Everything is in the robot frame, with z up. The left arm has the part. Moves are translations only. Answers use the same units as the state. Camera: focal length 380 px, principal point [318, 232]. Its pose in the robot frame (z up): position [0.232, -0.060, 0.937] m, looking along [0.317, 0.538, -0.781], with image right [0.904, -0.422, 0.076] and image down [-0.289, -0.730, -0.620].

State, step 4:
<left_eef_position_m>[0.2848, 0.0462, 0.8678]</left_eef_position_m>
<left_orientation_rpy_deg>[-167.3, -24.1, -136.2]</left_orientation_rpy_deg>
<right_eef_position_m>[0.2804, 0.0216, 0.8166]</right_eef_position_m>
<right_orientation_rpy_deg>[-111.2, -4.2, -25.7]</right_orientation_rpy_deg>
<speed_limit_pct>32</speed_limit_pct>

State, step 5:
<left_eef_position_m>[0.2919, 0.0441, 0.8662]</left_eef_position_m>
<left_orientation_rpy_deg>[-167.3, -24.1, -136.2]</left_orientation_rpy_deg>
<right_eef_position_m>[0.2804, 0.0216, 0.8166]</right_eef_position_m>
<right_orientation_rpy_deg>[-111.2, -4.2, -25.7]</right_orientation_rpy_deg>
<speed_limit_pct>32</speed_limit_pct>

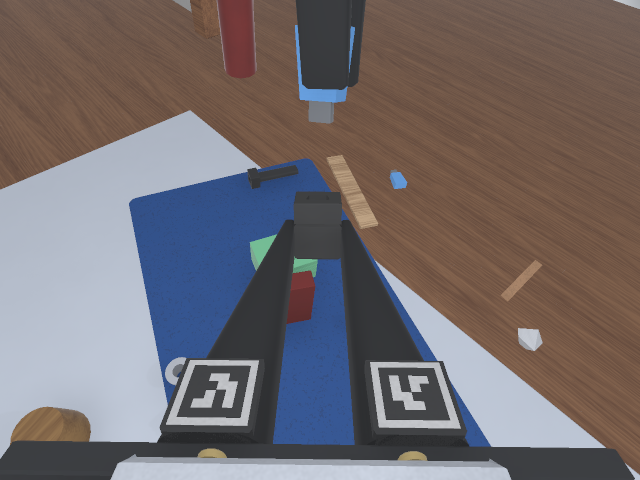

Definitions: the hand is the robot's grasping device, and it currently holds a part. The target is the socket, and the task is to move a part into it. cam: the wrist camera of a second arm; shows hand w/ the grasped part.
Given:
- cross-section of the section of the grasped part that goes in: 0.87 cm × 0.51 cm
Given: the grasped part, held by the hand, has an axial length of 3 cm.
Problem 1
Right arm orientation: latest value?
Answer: [-111.2, -4.2, -25.7]
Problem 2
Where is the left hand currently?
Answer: [0.2919, 0.0441, 0.8662]
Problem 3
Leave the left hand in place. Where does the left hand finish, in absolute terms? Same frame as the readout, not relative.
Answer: [0.2919, 0.0441, 0.8662]
